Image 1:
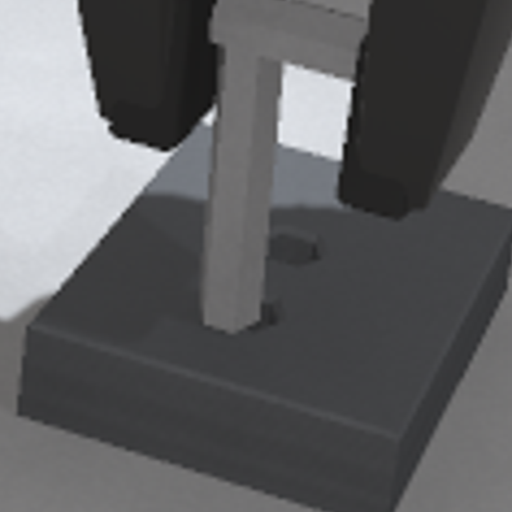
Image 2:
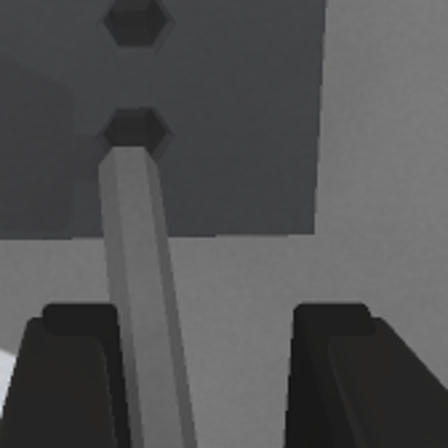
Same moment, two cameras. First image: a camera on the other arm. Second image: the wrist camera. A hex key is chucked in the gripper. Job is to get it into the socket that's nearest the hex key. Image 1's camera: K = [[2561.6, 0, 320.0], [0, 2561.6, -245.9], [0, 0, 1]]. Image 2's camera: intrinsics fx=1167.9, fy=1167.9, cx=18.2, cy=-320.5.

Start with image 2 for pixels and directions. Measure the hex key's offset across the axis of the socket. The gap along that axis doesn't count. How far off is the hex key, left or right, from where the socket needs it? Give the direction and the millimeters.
1.1 mm left

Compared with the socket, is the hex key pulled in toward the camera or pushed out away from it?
Pushed out

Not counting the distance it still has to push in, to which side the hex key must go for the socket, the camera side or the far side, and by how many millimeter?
To the camera side, 2.4 mm.

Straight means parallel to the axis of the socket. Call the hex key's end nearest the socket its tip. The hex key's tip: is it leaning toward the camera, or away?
toward

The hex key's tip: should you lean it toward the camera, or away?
away
